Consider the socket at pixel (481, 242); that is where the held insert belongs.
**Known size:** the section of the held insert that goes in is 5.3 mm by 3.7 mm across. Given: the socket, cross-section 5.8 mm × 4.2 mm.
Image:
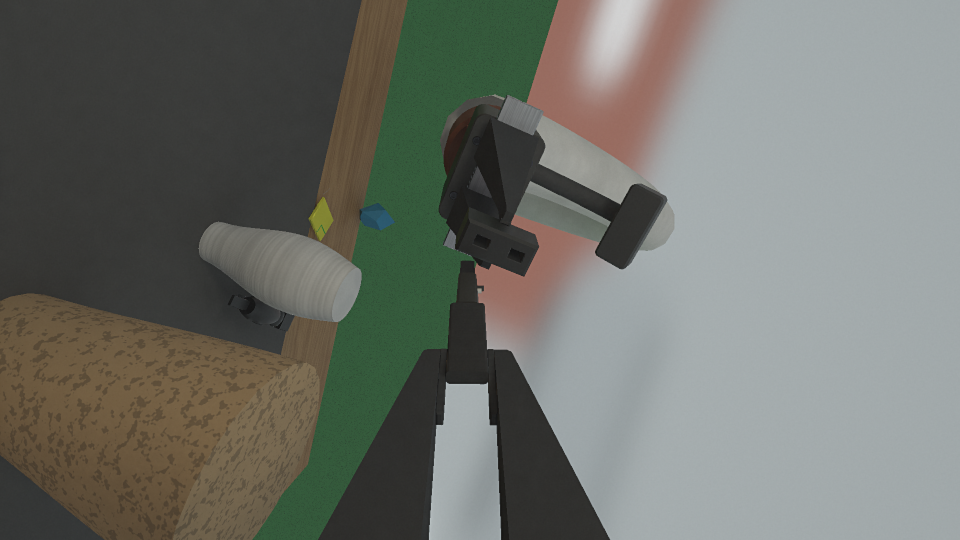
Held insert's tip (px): (467, 263)
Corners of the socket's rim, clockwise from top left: (476, 234), (491, 240), (486, 249), (472, 244)
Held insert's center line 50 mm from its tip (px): (467, 332)
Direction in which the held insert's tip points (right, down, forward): [-0.02, -0.42, 0.91]
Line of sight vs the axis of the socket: 19 degrees
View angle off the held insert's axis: 25 degrees
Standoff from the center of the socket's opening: 1 mm
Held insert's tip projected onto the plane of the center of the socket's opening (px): (467, 262)
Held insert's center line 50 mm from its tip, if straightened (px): (465, 325)
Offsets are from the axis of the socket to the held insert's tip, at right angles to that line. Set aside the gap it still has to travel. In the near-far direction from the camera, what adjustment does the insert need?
Move it nearer the camera.
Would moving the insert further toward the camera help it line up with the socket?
Yes
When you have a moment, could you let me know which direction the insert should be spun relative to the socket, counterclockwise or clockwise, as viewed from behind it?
Clockwise
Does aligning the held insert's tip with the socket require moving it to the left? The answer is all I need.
No
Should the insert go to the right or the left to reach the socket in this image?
The right
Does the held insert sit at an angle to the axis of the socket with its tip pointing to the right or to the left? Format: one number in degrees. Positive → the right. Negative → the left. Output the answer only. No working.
-1
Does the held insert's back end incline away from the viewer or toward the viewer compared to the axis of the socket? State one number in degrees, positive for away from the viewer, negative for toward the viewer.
3
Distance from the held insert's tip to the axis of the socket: 10 mm
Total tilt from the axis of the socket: 3 degrees
